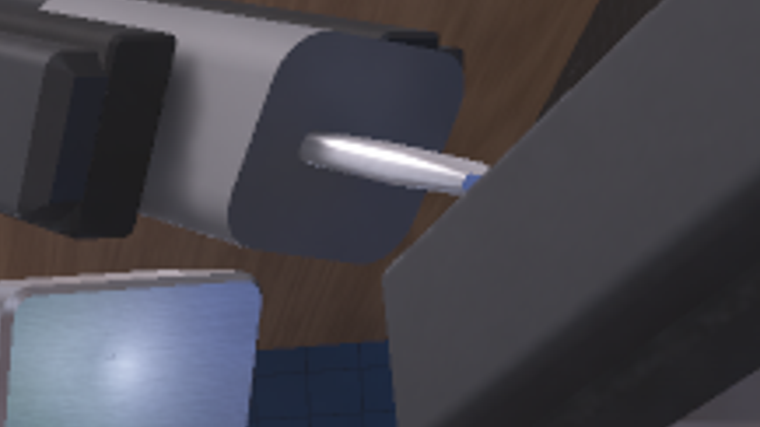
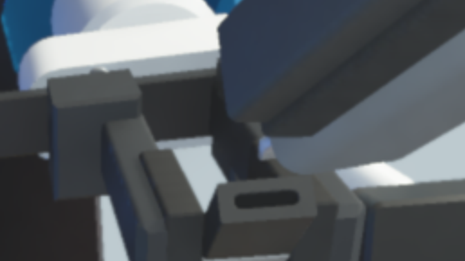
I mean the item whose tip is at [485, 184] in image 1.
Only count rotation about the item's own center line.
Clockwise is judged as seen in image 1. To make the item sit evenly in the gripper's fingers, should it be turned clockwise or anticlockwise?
Anticlockwise

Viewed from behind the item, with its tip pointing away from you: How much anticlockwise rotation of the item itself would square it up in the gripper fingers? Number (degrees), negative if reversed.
-8

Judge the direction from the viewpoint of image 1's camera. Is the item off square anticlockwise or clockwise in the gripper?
Clockwise

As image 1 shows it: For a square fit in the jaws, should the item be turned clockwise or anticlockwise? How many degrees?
8° anticlockwise

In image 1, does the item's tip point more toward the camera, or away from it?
Toward
